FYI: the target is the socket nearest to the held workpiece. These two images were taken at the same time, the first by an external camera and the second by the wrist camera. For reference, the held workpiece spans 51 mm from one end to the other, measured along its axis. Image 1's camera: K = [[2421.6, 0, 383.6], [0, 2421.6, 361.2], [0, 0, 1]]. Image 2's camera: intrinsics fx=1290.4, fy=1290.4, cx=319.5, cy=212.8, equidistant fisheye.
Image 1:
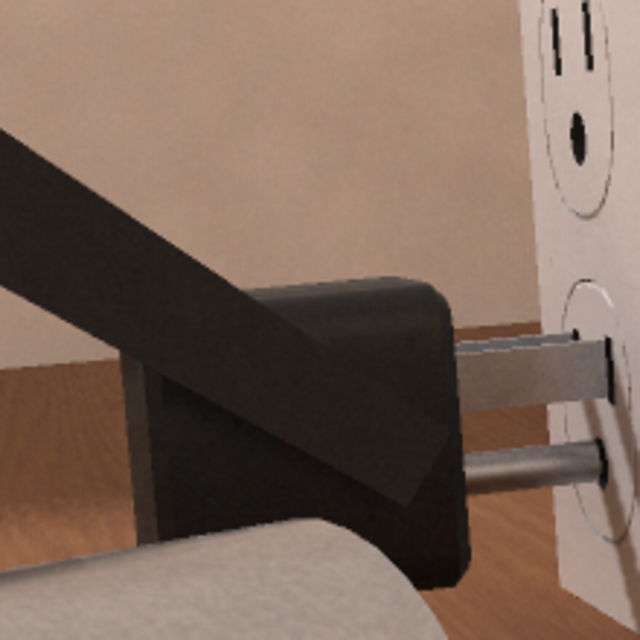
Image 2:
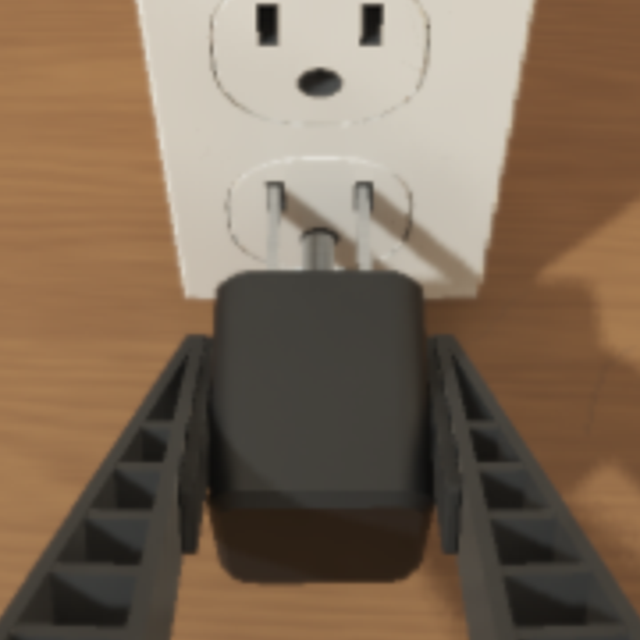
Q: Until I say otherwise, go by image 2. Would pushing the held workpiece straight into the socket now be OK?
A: Yes. It's lined up and straight, so slide it straight in.
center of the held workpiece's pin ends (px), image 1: [594, 408]
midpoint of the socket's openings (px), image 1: [596, 411]
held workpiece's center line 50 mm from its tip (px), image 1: [151, 456]
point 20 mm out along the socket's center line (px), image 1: [423, 429]
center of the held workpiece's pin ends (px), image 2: [318, 216]
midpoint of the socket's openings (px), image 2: [319, 217]
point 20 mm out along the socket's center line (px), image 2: [319, 335]
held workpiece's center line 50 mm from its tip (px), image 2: [320, 539]
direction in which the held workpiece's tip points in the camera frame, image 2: [-0.01, -0.83, 0.56]
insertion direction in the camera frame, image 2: [0.00, -0.83, 0.57]
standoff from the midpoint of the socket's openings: 0.02 cm
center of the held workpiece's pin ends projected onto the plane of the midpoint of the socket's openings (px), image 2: [318, 215]
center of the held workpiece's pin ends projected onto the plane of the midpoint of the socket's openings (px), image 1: [596, 408]
